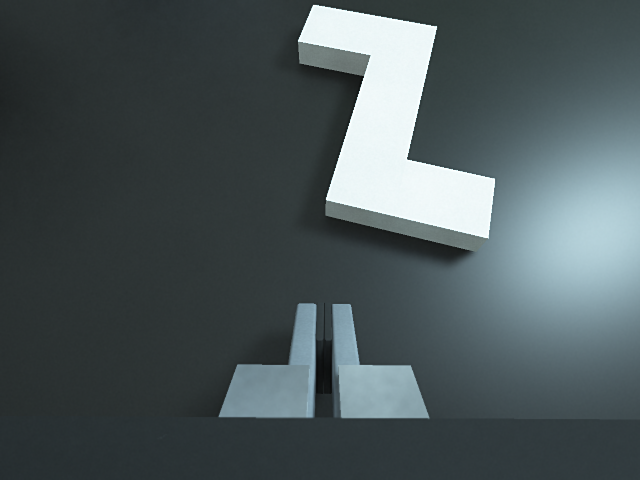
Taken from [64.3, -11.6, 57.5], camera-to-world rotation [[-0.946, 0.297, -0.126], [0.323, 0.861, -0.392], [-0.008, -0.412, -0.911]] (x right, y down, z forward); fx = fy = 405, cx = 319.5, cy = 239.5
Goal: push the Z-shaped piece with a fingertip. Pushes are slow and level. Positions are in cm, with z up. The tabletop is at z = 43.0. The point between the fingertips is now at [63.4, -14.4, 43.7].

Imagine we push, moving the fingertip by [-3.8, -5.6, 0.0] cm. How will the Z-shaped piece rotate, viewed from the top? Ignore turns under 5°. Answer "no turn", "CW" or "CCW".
no turn
